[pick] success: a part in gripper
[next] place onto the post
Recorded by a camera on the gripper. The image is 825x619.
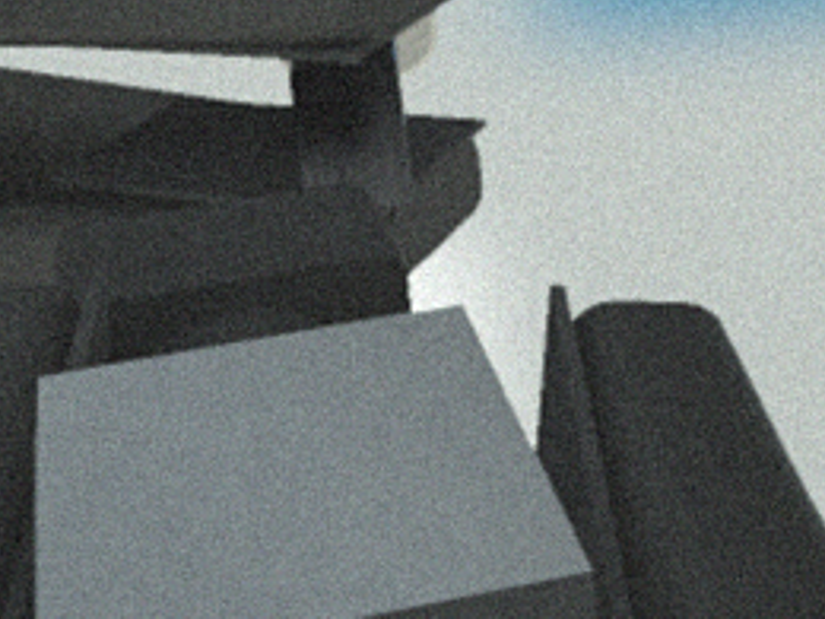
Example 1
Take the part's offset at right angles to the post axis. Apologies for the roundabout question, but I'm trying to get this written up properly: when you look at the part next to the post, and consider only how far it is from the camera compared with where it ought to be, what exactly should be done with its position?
Move it closer to the camera
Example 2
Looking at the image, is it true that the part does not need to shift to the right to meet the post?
No
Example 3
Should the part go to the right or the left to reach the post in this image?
The right
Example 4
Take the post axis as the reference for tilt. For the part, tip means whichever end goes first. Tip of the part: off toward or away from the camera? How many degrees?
Away, 2°
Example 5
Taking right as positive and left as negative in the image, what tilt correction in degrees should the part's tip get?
9°
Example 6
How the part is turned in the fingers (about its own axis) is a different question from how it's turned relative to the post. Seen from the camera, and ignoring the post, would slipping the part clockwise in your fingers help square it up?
Yes
